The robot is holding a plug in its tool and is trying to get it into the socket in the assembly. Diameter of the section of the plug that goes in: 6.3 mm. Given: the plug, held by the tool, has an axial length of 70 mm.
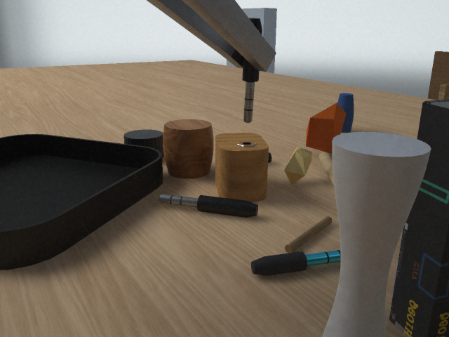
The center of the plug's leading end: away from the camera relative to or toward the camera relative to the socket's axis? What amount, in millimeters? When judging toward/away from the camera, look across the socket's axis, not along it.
Unclear from this view: somewhere between 7.0 mm toward and 5.0 mm away. I'd look again from closer, or from another side.
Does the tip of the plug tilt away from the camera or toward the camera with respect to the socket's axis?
away
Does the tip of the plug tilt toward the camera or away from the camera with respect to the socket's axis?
away
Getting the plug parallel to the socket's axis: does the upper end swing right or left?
left
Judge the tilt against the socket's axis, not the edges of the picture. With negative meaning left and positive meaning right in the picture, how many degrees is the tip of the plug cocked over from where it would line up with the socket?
-2°
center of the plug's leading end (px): [247, 121]
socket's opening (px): [246, 143]
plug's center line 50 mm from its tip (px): [252, 50]
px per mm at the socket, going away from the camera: 0.4
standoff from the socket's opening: 16.0 mm
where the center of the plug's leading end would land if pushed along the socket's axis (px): [247, 143]
